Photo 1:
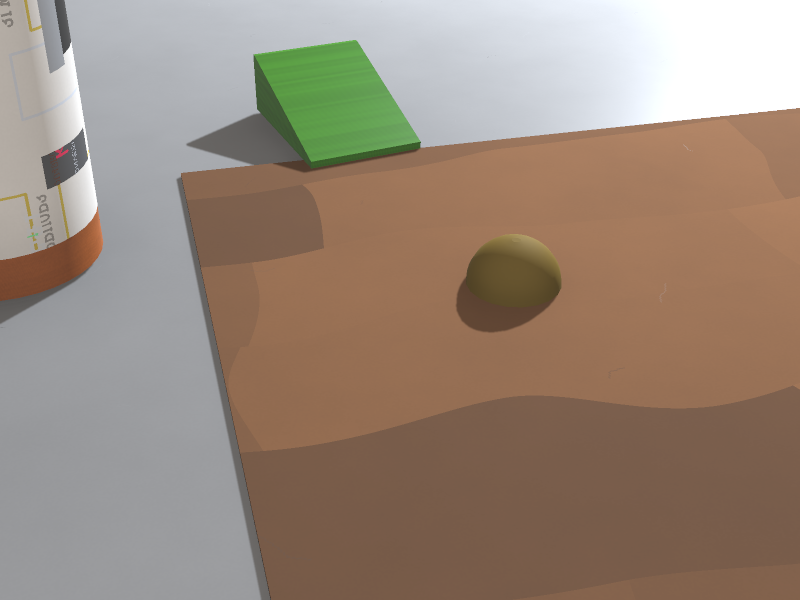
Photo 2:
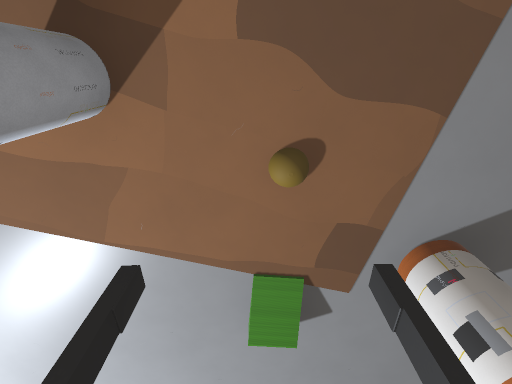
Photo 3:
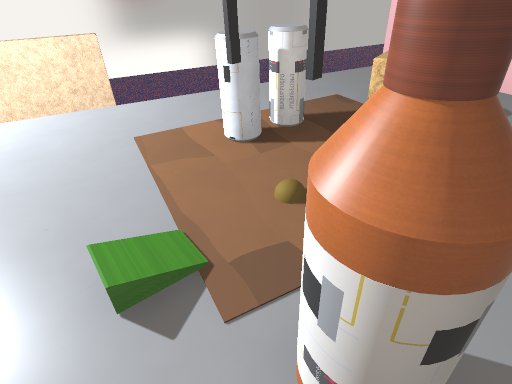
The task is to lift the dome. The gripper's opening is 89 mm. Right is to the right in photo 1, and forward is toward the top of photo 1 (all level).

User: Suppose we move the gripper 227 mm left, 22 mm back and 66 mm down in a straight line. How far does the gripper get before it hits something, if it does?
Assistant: About 179 mm
